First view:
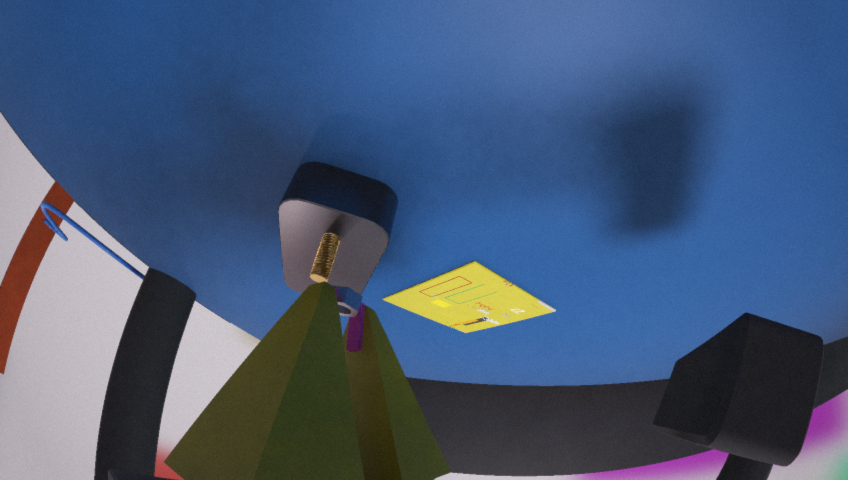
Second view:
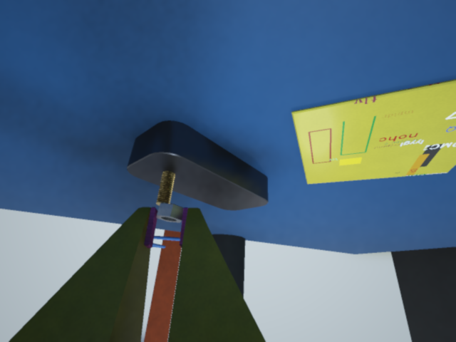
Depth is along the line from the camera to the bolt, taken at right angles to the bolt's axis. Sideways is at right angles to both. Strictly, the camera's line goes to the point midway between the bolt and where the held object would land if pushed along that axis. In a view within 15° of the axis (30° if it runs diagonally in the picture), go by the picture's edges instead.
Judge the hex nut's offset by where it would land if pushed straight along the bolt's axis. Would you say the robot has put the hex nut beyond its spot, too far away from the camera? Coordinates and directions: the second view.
No

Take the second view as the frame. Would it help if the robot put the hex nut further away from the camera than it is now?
Yes

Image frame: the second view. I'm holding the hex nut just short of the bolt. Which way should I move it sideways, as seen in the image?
Left.

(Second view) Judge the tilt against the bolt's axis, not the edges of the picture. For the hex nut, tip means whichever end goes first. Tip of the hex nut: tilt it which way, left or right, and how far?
4.1° to the left

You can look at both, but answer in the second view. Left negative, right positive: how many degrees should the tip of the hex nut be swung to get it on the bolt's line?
-4.1°

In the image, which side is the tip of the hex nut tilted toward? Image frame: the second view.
Right
